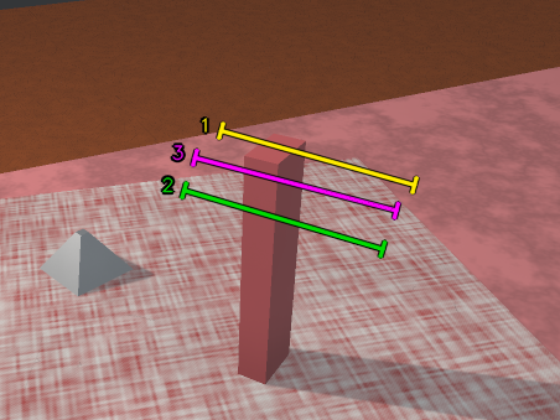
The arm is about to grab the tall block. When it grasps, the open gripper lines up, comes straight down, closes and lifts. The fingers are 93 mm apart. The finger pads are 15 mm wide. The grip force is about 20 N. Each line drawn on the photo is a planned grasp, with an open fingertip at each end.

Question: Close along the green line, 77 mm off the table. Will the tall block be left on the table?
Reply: No
